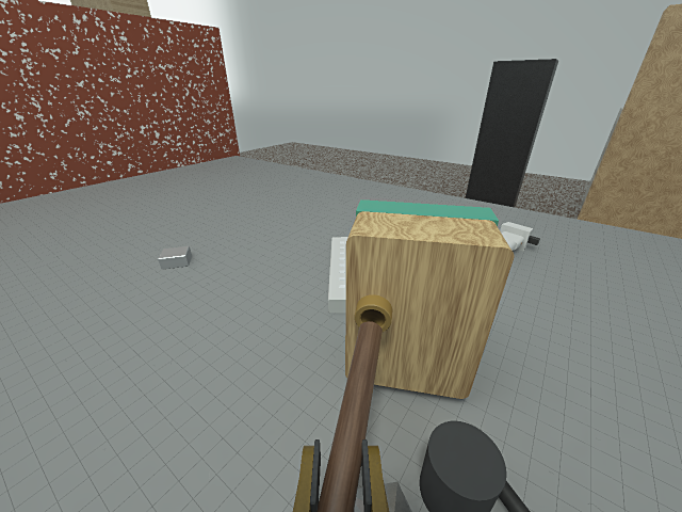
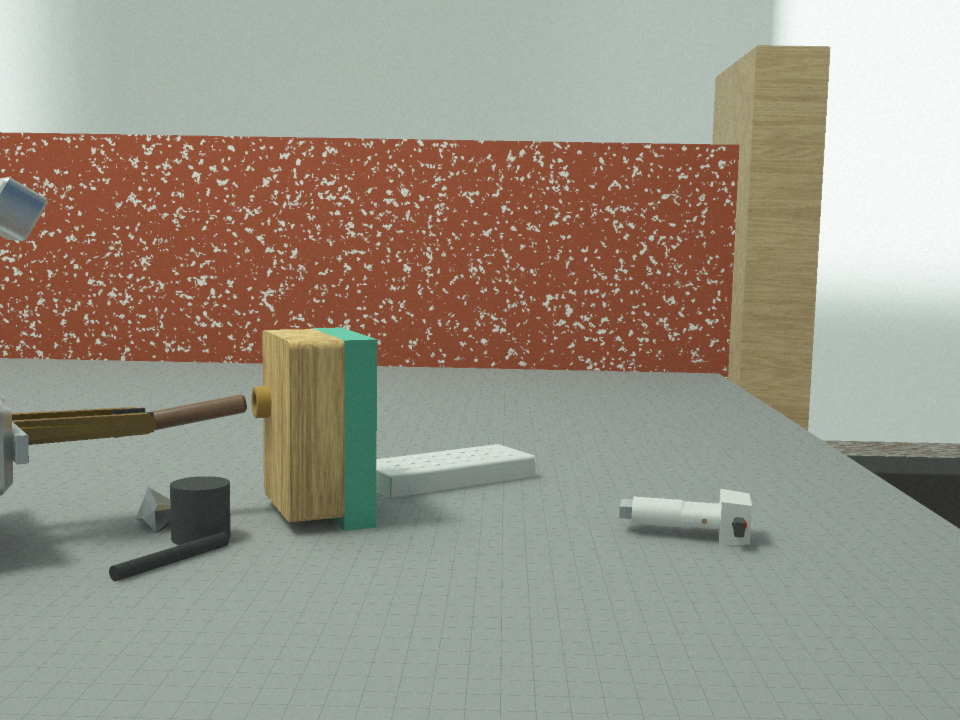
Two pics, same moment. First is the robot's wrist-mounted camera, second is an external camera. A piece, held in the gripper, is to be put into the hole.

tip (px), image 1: [371, 326]
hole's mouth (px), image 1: [372, 319]
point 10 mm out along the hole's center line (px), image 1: [370, 333]
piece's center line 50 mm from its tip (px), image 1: [350, 434]
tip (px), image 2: [245, 402]
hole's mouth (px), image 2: [254, 402]
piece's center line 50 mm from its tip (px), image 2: [159, 419]
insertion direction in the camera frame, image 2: [0.92, -0.03, 0.40]
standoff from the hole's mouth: 5 mm
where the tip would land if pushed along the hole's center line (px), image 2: [254, 402]
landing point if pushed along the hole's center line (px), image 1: [372, 319]
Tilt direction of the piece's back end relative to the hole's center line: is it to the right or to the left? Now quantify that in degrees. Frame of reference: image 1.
left, 2°
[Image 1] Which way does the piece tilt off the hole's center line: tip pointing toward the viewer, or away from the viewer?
toward
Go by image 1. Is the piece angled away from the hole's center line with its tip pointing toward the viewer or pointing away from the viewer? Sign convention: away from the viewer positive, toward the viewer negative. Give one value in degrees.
-9
